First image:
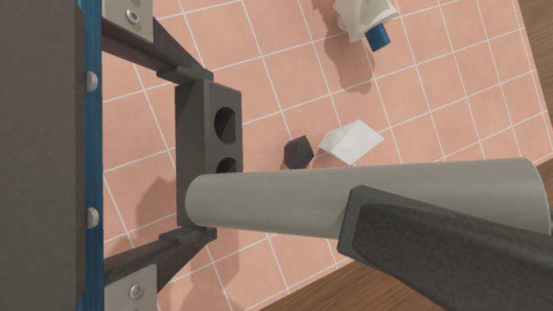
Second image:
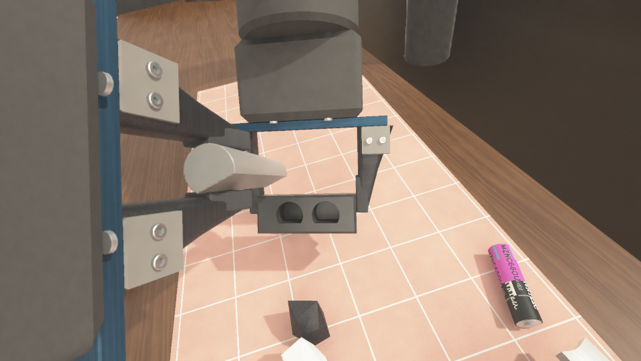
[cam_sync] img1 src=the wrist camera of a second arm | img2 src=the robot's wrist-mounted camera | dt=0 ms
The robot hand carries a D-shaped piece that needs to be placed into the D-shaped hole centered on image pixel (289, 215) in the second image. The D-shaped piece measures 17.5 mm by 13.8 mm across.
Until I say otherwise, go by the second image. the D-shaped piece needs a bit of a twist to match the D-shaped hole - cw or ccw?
cw
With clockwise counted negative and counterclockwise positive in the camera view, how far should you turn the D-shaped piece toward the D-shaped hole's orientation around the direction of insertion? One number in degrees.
-26°
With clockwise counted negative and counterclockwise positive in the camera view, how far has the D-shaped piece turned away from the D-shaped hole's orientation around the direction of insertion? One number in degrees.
+26°
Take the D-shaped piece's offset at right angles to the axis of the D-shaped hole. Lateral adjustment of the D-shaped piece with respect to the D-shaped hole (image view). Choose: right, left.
Right
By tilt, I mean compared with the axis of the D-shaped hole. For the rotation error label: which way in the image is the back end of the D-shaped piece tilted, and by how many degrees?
Right, 2°
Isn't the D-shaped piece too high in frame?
Yes
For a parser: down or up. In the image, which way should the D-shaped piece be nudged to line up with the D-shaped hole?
down
